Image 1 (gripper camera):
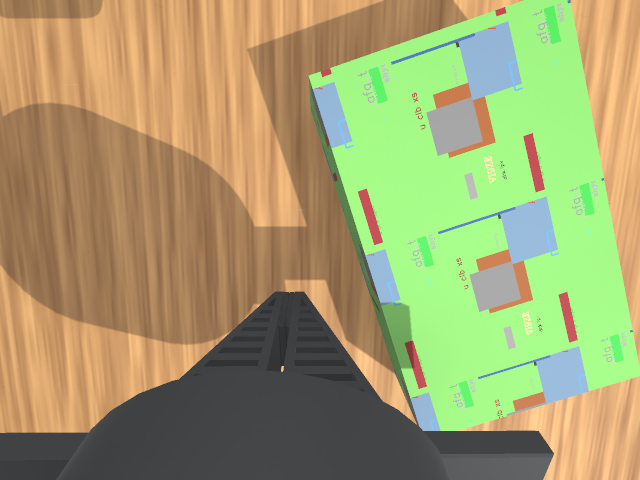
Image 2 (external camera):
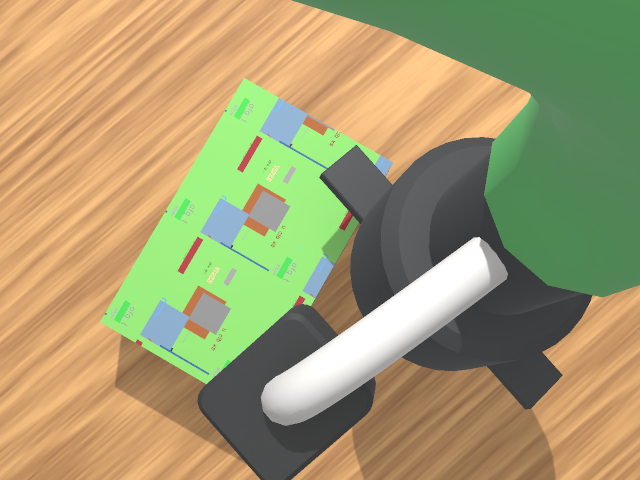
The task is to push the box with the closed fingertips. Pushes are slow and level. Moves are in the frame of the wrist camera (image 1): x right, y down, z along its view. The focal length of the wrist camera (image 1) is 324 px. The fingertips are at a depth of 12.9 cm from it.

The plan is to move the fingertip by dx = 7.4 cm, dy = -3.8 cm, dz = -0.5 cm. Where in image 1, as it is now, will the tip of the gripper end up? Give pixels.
(481, 213)

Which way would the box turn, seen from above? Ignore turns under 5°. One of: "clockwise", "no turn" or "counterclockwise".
no turn

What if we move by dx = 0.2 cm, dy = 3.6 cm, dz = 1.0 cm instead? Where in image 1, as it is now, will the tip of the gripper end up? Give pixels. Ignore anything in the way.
(297, 389)

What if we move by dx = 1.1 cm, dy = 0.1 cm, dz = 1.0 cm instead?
(317, 307)

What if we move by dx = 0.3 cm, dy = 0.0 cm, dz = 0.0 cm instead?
(298, 310)

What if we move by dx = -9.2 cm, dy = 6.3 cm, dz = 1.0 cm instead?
(77, 452)

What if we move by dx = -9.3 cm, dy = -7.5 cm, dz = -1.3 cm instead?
(26, 108)

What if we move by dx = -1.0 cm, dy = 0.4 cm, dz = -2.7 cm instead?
(250, 341)
